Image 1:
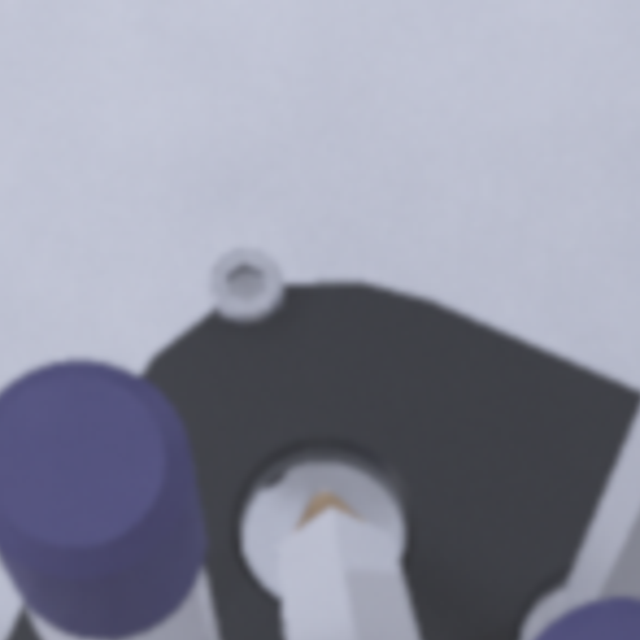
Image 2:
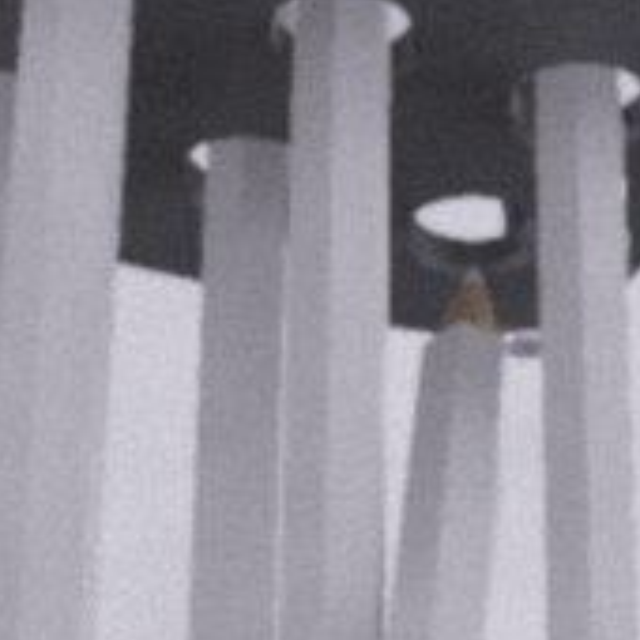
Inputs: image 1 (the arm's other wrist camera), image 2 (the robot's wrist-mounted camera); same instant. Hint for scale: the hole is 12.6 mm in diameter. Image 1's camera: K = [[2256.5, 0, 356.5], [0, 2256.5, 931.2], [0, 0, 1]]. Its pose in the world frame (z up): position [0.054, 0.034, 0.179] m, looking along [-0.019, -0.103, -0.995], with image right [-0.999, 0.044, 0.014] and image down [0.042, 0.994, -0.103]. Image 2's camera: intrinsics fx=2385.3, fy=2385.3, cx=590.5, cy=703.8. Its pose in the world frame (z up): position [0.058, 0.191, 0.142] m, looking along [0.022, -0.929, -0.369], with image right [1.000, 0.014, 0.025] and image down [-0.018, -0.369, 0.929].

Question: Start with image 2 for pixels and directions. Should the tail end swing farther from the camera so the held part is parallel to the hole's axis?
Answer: yes

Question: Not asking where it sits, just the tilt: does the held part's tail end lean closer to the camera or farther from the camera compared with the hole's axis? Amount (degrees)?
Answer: 33° closer

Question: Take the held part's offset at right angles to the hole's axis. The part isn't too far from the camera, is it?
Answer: Yes, it is.

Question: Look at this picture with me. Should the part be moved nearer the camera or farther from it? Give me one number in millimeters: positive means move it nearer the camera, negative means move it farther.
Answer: +2 mm

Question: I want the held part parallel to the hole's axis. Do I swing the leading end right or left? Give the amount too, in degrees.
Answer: 2° left

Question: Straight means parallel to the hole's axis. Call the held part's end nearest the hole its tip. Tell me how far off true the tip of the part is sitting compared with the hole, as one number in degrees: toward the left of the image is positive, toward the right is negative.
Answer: -2°
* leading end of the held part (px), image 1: (321, 491)
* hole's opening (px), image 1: (323, 526)
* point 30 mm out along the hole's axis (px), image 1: (322, 392)
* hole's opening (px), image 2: (473, 237)
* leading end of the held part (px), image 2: (473, 270)
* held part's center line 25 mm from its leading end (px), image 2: (463, 389)
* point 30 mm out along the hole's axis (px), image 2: (475, 507)
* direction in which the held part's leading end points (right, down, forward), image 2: [0.00, -0.58, 0.81]
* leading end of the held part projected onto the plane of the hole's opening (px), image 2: (473, 248)
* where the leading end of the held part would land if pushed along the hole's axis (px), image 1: (322, 501)
